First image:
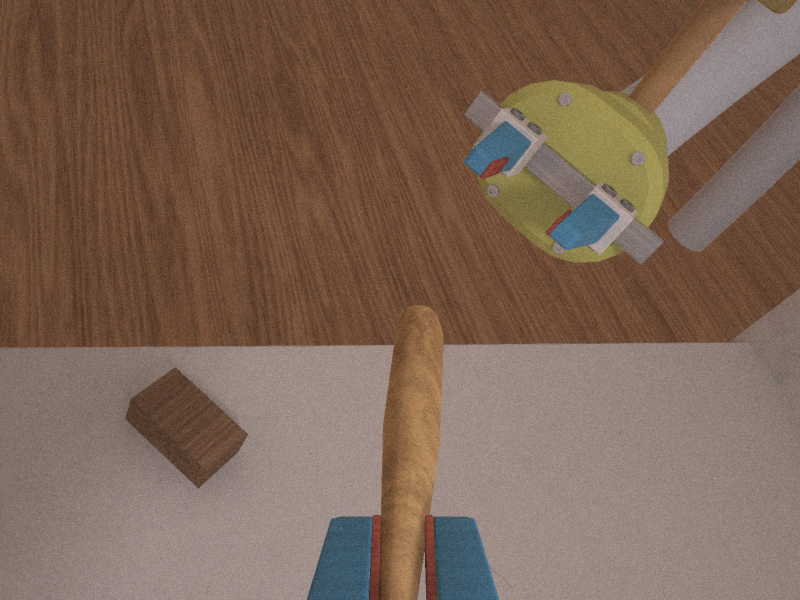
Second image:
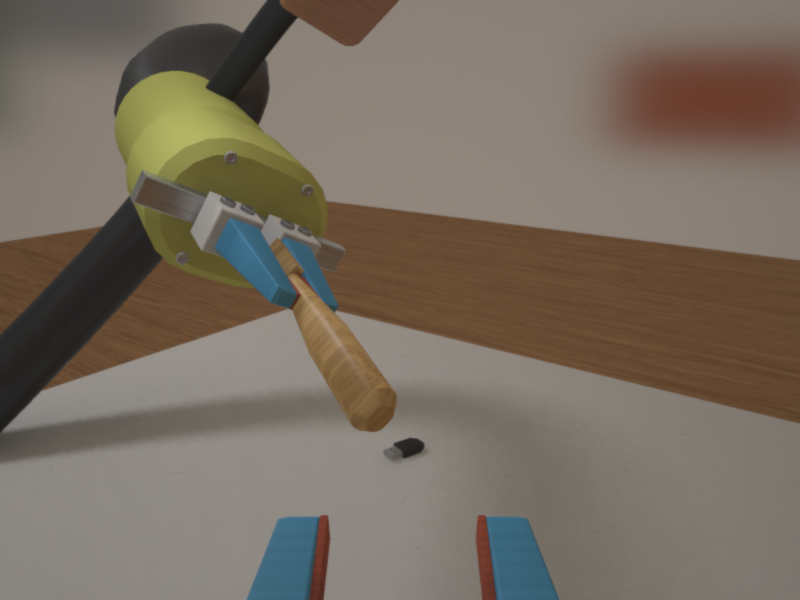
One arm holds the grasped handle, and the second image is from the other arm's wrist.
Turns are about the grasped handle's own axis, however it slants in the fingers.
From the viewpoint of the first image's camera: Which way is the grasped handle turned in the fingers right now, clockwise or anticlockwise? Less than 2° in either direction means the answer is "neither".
anticlockwise
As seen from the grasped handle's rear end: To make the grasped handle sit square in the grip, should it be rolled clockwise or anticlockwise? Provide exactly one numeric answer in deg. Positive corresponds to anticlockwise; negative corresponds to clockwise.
-17
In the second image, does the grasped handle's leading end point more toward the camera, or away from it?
toward
